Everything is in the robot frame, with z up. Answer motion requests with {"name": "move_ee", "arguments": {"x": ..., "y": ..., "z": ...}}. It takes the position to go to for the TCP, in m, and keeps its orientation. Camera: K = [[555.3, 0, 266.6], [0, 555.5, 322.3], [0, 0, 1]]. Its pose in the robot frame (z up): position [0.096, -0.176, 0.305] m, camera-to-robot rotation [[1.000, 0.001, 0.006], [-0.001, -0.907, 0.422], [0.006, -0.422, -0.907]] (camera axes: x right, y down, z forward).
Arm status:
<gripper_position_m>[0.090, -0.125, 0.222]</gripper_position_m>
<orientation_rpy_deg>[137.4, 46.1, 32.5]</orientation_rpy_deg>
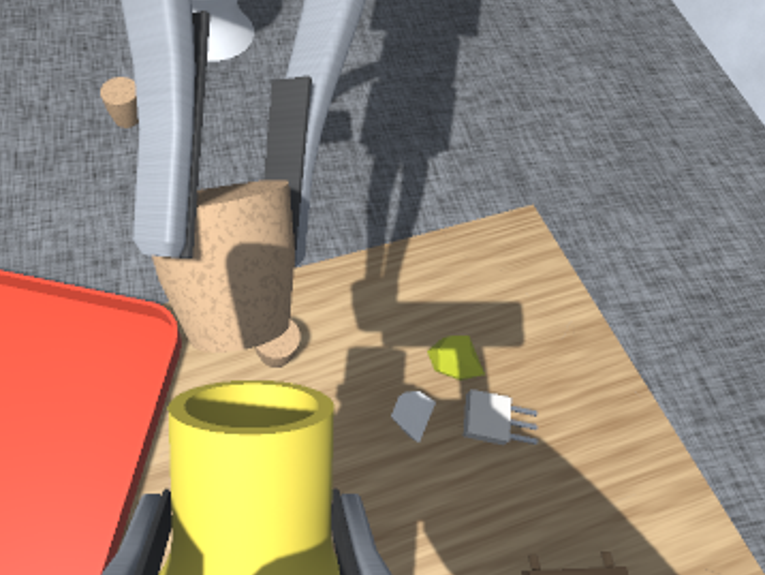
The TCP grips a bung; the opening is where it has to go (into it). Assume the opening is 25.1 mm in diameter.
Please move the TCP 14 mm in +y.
{"name": "move_ee", "arguments": {"x": 0.090, "y": -0.111, "z": 0.222}}

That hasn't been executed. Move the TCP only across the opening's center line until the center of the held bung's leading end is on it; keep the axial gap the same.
{"name": "move_ee", "arguments": {"x": 0.092, "y": -0.126, "z": 0.223}}
